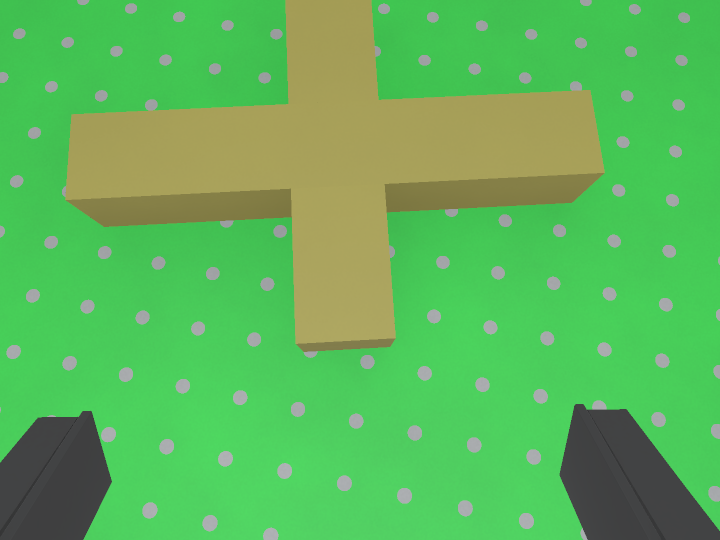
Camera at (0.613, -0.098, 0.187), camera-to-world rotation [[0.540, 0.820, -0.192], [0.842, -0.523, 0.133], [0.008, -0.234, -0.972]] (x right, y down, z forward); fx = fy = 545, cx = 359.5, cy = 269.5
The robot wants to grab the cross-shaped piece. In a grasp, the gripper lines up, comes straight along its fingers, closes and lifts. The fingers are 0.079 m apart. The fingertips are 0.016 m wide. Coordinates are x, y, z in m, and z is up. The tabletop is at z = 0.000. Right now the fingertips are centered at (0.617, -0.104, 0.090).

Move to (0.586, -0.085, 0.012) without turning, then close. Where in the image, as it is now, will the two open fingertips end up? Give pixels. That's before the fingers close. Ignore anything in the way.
(220, 308) and (464, 306)

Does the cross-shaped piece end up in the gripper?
Yes
